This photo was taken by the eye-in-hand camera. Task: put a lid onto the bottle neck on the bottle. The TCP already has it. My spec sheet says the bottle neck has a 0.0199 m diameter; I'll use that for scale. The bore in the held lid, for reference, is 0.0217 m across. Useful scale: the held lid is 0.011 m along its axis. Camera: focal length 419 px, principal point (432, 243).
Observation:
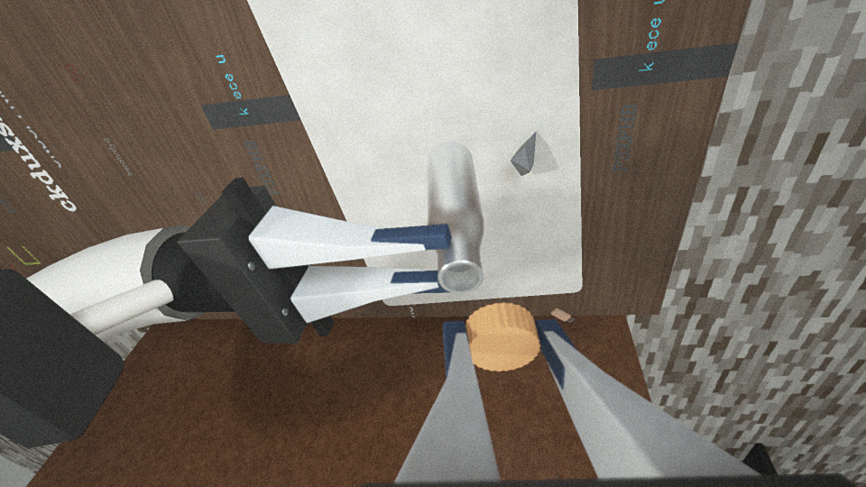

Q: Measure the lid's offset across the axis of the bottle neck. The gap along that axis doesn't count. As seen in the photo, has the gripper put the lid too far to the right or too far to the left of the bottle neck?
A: It has put it too far to the right.

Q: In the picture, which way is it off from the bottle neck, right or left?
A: right

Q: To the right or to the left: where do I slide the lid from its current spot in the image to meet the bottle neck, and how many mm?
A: To the left, 13.1 mm

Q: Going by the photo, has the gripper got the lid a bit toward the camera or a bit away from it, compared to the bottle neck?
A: A bit away from the camera, 5.5 mm.
